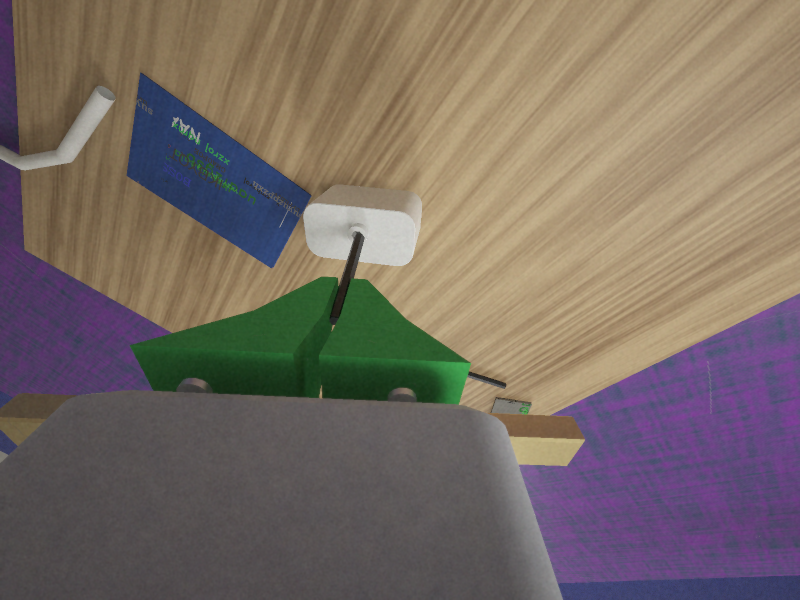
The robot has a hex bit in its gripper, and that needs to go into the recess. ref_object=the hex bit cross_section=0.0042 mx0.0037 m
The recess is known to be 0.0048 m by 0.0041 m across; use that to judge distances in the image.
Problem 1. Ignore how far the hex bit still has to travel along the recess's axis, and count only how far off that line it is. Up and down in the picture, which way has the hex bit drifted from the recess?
Up

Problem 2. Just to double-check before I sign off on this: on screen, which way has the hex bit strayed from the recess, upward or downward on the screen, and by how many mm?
Upward, 0.9 mm

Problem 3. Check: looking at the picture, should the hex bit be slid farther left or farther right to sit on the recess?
Farther left

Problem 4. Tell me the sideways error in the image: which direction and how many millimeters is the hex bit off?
Right, 1.9 mm

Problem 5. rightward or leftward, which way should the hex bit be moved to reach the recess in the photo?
leftward

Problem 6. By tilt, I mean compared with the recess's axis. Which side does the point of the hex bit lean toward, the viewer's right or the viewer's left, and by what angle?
The viewer's left, 5.1°

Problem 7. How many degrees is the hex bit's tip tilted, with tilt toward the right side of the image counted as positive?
-5.1°

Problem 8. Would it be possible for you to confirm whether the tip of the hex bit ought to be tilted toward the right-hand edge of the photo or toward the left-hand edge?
It ought to be tilted toward the right-hand edge.

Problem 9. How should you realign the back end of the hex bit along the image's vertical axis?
Tilt it up
